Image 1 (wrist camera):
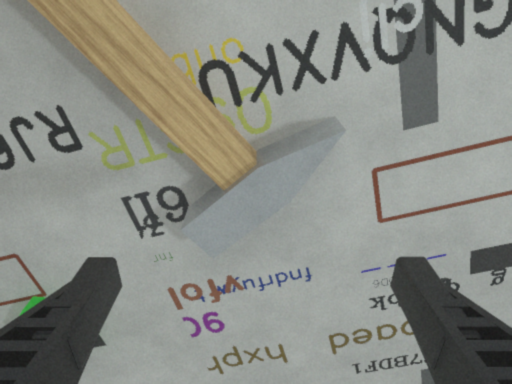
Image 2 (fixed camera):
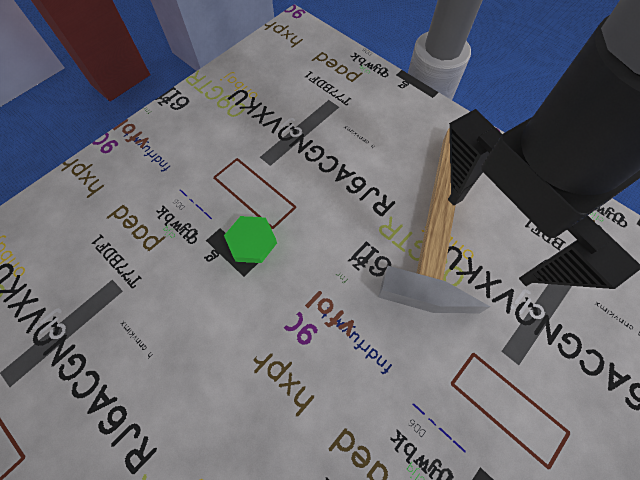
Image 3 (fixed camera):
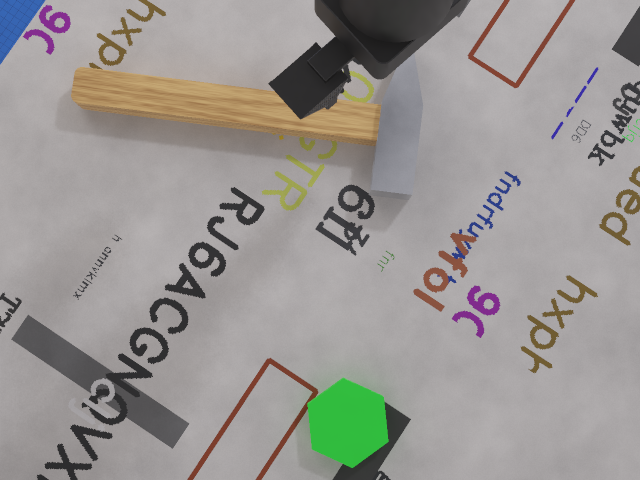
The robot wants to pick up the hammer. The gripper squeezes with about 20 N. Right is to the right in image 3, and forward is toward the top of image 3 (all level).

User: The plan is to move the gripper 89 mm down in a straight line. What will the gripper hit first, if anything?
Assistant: Nothing
